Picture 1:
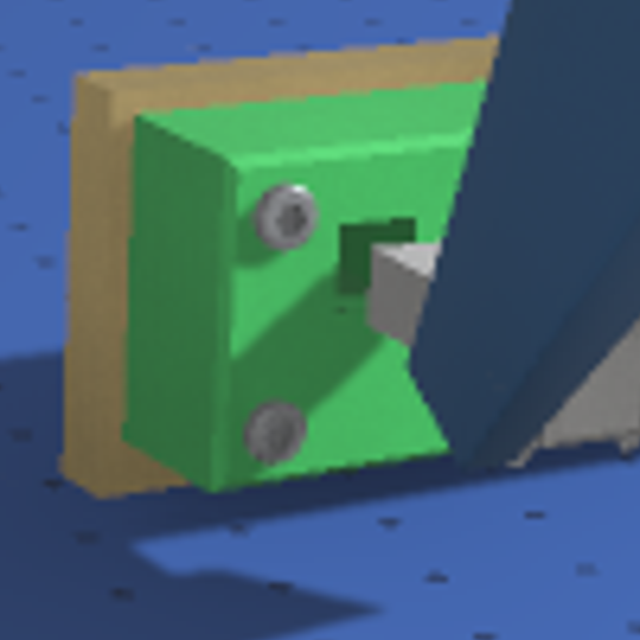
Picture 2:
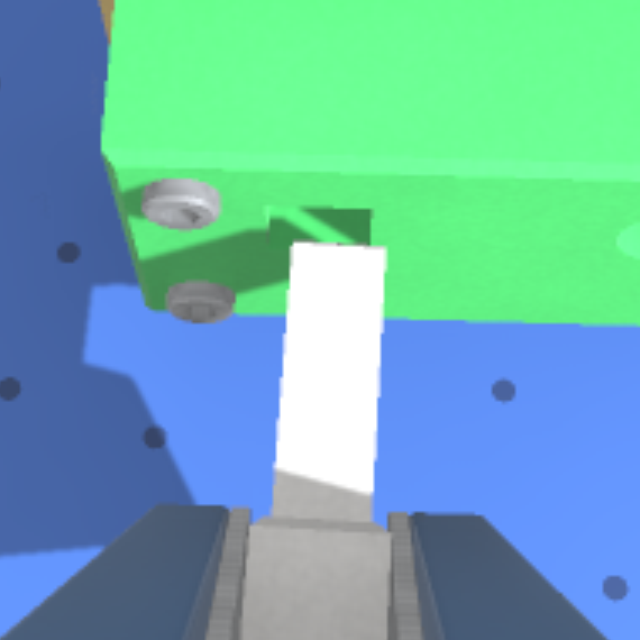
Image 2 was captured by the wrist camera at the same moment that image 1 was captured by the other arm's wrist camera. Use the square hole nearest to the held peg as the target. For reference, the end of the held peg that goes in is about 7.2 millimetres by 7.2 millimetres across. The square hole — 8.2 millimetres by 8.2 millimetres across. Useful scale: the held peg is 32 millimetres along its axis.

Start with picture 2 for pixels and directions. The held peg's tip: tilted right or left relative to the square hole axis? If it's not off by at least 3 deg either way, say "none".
none
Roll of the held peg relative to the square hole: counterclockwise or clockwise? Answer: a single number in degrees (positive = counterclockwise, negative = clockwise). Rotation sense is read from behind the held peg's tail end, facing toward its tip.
-1
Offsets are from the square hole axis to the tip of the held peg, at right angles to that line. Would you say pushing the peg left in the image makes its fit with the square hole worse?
No
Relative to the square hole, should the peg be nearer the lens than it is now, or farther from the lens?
Nearer
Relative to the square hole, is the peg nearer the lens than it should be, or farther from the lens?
Farther
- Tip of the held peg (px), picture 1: [402, 282]
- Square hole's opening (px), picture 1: [375, 264]
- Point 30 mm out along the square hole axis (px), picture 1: [571, 359]
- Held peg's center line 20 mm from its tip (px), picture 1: [525, 346]
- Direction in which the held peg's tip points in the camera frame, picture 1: [-0.56, -0.33, 0.76]
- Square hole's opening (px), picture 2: [318, 229]
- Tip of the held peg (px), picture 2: [338, 260]
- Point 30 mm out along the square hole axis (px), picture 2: [303, 613]
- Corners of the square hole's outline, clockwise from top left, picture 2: [264, 205], [371, 209], [369, 251], [268, 248]
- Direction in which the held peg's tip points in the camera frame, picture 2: [0.06, -0.92, 0.39]
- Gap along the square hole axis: 2.0 mm
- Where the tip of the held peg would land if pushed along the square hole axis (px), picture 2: [339, 236]
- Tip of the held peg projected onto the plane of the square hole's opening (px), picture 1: [389, 276]
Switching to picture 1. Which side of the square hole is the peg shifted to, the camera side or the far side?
The far side, 2.0 mm.
